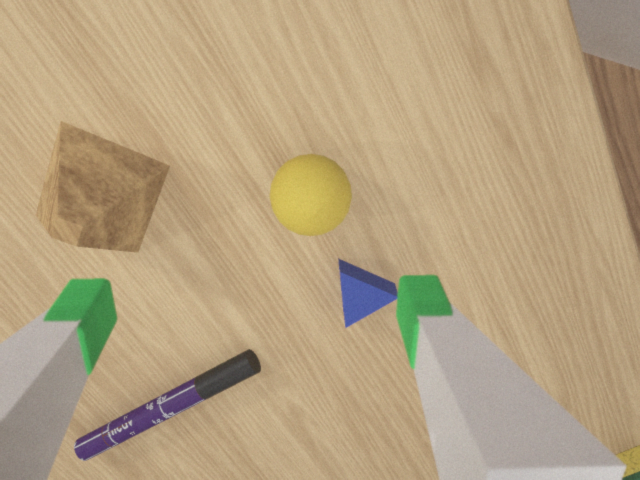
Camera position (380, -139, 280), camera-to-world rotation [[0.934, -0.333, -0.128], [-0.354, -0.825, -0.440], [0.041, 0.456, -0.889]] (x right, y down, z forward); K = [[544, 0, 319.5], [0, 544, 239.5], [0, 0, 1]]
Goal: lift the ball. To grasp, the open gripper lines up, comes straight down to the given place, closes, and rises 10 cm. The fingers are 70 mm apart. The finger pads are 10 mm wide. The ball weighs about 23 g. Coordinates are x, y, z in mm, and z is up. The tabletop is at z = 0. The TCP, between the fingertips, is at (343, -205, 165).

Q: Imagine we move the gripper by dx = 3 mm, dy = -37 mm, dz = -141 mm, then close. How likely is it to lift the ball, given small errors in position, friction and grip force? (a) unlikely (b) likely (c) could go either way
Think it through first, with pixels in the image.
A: Open fingertips: (241, 200) and (378, 199)
Their height above the table: 24 mm
Way in: clear.
The fingers overlap it by 18 mm from their tips.
Width at the pads: 40 mm
Once gripped, the pads press on it about 10° from head-on.
Weight: about 23 g
Center of mass: (310, 195), 1 mm horizontally from the middle of where it's gripped
The pads can hold that.
Answer: b

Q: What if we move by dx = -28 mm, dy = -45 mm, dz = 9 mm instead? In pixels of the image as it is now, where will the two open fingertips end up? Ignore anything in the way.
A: (98, 479) and (352, 472)

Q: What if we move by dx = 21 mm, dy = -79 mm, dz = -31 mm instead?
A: (308, 403) and (502, 399)
